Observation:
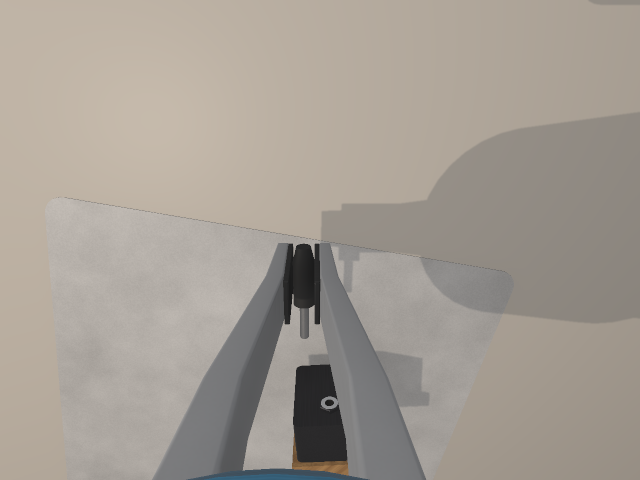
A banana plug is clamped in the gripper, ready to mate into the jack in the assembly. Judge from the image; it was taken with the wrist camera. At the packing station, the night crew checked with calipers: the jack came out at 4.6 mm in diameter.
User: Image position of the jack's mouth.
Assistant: [329, 402]

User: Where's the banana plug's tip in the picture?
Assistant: [304, 337]

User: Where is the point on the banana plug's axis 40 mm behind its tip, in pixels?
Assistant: [303, 256]

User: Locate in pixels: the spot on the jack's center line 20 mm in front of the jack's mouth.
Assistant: [327, 370]

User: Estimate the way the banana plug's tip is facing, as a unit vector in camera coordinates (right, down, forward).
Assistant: [0.00, 0.91, 0.41]

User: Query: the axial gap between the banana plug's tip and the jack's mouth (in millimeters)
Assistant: 40.6 mm

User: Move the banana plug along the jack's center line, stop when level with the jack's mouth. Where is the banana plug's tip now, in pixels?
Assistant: [310, 406]

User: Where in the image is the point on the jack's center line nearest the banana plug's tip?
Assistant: [324, 334]
